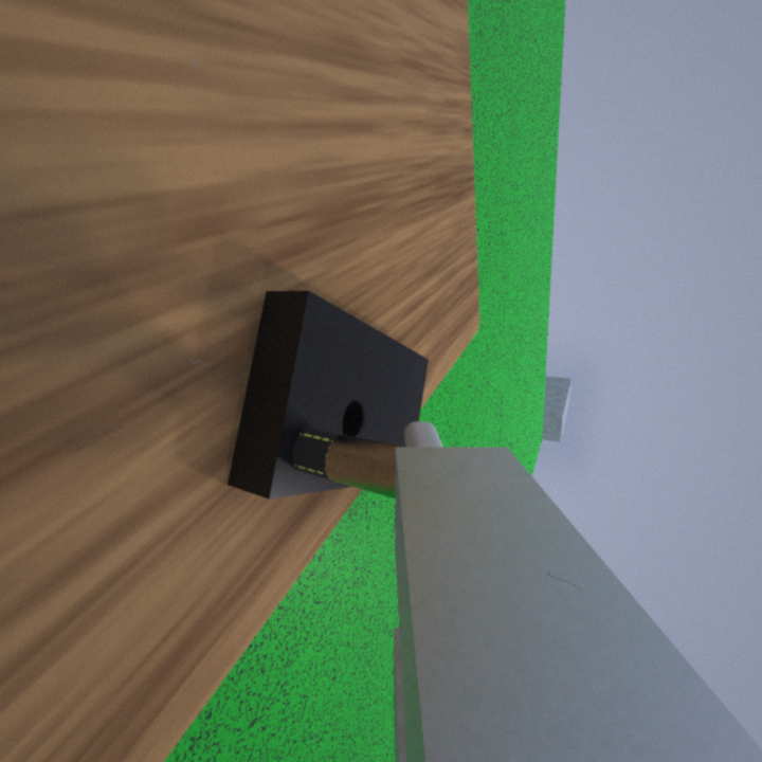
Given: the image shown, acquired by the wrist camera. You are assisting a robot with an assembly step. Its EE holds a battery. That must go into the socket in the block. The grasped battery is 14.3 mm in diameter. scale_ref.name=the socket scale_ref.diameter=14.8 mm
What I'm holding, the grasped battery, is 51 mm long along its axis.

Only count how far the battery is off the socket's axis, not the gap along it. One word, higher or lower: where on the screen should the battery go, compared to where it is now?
higher

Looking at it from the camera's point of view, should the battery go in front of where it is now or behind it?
behind

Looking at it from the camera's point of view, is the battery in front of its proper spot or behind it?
front
